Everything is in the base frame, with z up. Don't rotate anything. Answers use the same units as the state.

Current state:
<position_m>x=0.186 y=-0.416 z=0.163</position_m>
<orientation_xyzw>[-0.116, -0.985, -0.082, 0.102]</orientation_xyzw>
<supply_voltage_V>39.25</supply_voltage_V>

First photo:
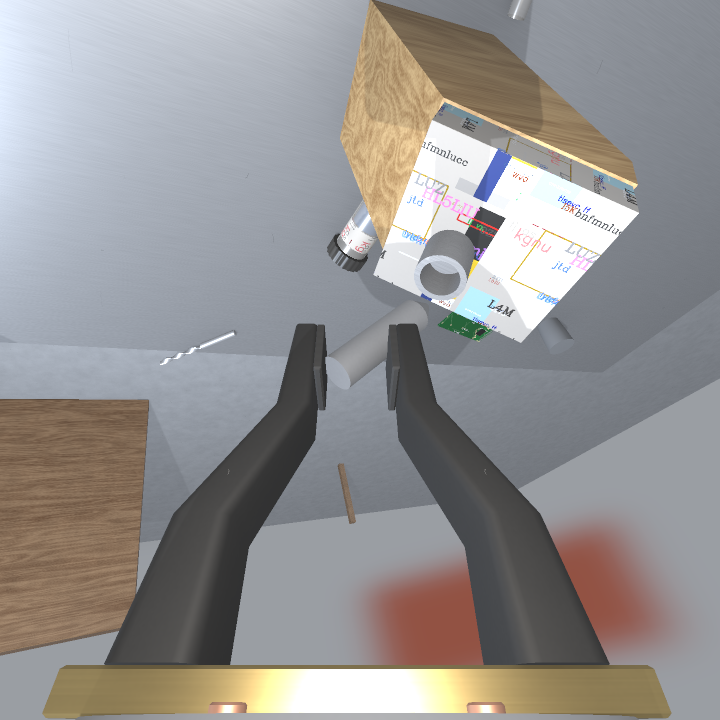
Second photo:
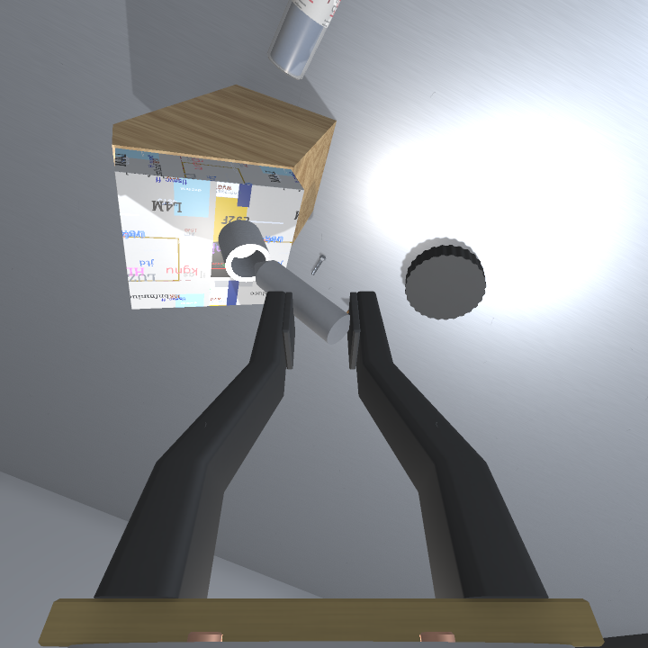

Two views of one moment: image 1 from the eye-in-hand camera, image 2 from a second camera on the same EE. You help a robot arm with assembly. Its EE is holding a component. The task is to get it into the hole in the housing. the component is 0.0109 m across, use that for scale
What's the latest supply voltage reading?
39.25 V
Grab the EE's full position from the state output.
x=0.186 y=-0.416 z=0.163
